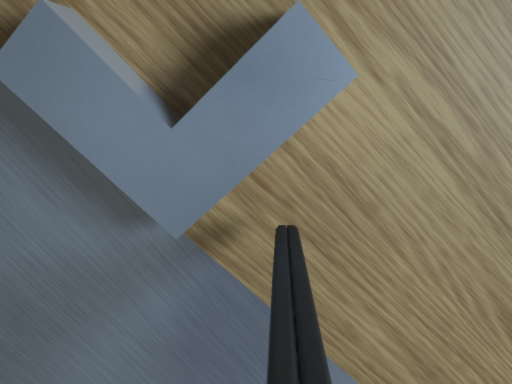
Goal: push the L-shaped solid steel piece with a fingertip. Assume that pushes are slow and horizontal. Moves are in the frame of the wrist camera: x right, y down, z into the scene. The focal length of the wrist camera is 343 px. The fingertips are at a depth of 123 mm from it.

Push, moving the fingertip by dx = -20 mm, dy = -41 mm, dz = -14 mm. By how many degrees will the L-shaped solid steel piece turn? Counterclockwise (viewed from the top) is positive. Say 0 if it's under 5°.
17
